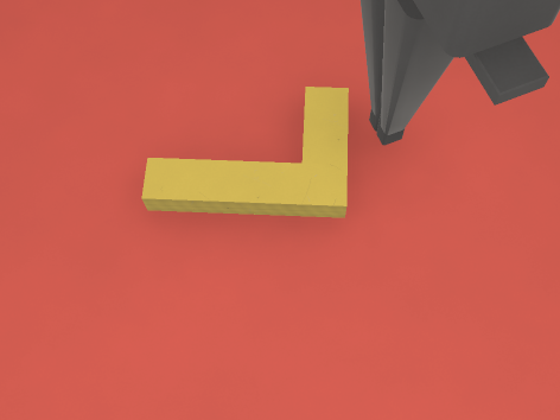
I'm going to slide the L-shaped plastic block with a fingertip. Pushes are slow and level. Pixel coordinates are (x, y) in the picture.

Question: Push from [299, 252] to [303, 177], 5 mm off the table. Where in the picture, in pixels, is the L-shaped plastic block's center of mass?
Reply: [271, 169]

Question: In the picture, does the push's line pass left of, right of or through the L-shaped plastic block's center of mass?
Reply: Right of it

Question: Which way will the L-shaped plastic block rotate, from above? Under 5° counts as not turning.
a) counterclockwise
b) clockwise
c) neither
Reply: a
